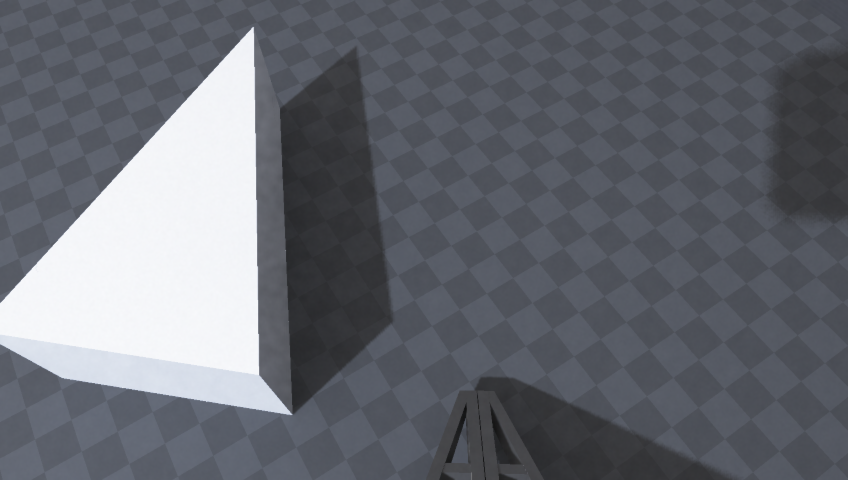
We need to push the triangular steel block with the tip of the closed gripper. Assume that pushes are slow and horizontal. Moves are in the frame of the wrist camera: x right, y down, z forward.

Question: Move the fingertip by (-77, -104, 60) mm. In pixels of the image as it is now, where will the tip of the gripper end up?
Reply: (225, 34)

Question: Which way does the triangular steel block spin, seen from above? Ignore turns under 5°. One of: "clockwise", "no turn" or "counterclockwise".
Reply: counterclockwise

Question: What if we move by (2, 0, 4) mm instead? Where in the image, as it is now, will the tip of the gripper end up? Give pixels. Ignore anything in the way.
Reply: (483, 393)
